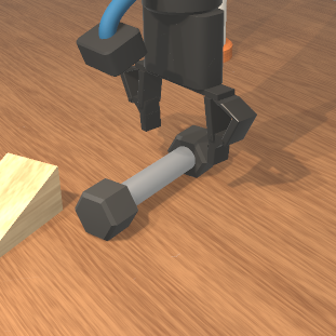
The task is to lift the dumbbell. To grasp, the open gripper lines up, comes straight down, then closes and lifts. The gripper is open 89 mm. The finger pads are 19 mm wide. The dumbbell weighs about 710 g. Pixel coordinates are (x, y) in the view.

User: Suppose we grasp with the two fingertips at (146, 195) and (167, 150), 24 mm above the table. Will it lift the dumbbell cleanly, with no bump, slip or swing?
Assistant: No.
